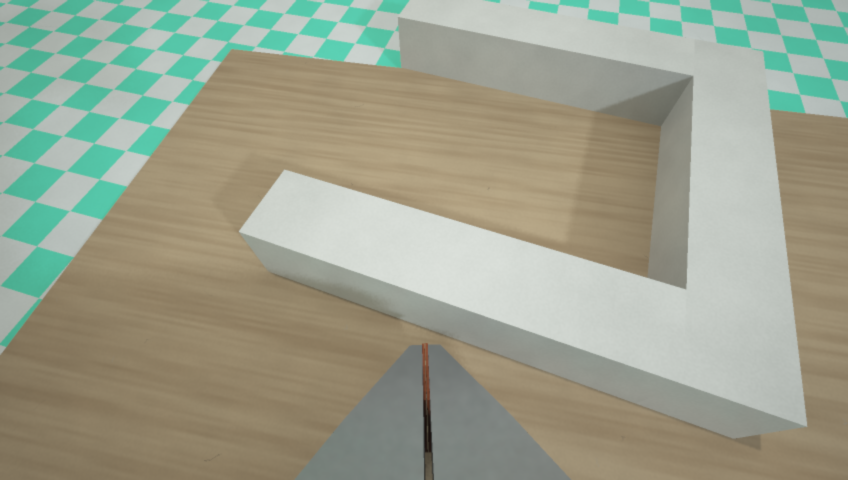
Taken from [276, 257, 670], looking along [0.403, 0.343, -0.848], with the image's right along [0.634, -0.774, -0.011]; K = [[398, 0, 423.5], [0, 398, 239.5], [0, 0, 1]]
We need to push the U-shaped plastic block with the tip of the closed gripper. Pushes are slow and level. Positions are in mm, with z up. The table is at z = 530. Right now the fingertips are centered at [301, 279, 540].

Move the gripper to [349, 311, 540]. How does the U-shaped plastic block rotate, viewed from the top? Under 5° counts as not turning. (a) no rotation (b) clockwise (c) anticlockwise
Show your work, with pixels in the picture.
The push goes from [425, 366] to [441, 219].
In the picture, it goes mostly up.
The center of mass is at [574, 163]. Projected to the push's height, it's at [571, 170].
The push's line passes left of the center of mass.
Pushing up, left of the center of mass, turns it clockwise.
Answer: b

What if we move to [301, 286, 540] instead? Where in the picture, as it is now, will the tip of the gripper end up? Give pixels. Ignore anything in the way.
[409, 353]

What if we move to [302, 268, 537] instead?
[454, 388]
